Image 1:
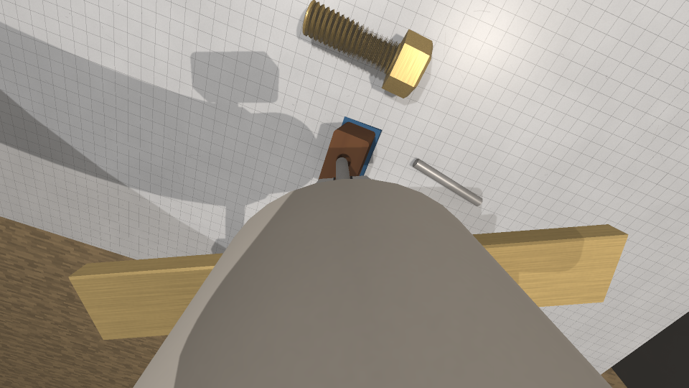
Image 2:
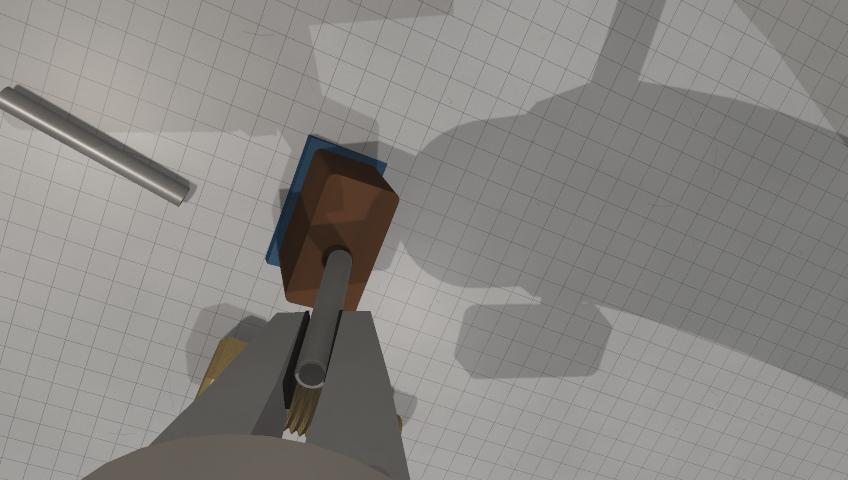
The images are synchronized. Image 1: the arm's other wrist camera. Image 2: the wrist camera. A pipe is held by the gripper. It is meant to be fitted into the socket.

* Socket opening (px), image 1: [343, 161]
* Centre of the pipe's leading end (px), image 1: [341, 163]
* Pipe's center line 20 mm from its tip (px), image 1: [342, 172]
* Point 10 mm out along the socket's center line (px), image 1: [340, 165]
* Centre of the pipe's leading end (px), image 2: [340, 261]
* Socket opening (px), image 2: [336, 259]
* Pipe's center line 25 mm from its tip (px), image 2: [331, 296]
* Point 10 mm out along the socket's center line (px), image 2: [341, 272]
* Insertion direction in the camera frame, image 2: [-0.27, -0.35, 0.90]
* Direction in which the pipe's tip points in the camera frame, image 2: [-0.02, -0.37, 0.93]
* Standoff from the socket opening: 2.5 mm
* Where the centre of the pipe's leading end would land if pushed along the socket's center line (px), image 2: [338, 258]
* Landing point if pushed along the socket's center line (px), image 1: [342, 162]
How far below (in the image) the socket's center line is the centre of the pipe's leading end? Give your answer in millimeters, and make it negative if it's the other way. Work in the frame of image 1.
+0.5
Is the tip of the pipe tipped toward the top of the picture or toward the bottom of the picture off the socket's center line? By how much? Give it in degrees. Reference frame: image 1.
1° down
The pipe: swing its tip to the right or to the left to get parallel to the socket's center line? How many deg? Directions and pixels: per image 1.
14° right
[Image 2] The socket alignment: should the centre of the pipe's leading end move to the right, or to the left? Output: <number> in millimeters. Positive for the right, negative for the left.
-0.8
